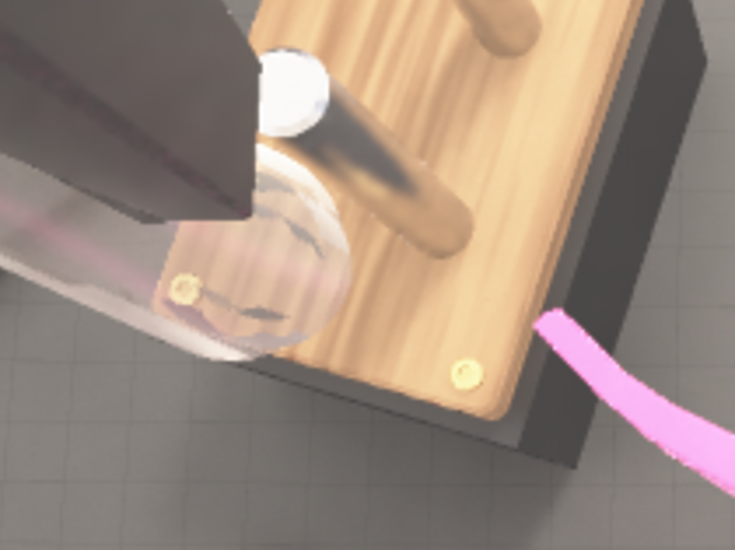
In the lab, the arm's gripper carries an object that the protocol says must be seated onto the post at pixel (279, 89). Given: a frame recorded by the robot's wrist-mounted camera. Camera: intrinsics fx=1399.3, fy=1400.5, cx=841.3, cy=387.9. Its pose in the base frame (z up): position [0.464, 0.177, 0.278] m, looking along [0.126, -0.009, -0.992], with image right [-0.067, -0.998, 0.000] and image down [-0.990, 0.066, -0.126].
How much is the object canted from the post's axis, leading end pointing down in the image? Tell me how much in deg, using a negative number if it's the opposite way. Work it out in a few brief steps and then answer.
Leading end at (272, 269)
20 mm back along its center line: (197, 234)
If it were straight, that would be at (188, 226)
The difference has a component of 8.1 px down in the image
At about 10.17 px/mm, that's 8.1 / 10.17 = 0.8 mm
Its tail end leans asin(0.8 / 20) = 2° that way, so its leading end points up in the image
Final answer: -2
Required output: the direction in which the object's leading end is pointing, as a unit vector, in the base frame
[0.04, 0.04, -1.00]
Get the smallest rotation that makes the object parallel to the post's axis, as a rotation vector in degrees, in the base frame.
[-2, 2, 0]
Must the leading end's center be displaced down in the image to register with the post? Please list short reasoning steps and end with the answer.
Leading end at (272, 269), post at (279, 89)
Gap along the axis ≈ 0.6 mm
Pushed straight on, it lands at (274, 271)
Its miss has a component of 182.2 px down in the image
Scale that way ≈ 8.71 px/mm
Offset = 182.2 / 8.71 = 20.9 mm
Final answer: no
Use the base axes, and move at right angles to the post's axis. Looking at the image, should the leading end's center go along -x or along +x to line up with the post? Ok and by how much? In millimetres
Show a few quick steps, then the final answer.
Move right ≈ -0.5 mm, along [-0.07, -1.00, 0.00]
Move down in the image ≈ -20.9 mm, along [-1.00, 0.07, 0.00]
x: -0.5 × -0.07 + -20.9 × -1.0 = 20.9 mm
Final answer: +x, 20.9 mm
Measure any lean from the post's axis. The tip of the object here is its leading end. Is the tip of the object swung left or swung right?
It's swung left.
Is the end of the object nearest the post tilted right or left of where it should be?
left
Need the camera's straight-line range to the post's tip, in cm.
17.4 cm
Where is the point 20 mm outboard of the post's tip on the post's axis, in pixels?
(199, 20)
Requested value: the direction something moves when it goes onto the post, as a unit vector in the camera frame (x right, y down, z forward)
[0.00, 0.13, 0.99]
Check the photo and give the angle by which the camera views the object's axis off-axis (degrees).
22°
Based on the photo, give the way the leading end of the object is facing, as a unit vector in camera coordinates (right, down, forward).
[-0.04, 0.09, 1.00]
